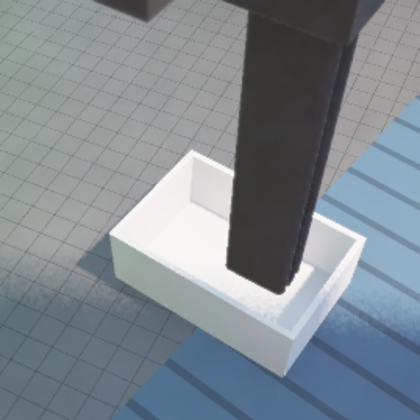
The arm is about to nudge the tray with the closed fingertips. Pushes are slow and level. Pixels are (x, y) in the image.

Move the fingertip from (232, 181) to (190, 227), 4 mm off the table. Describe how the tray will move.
It slides, and turns counterclockwise by about 20° (seen from above).
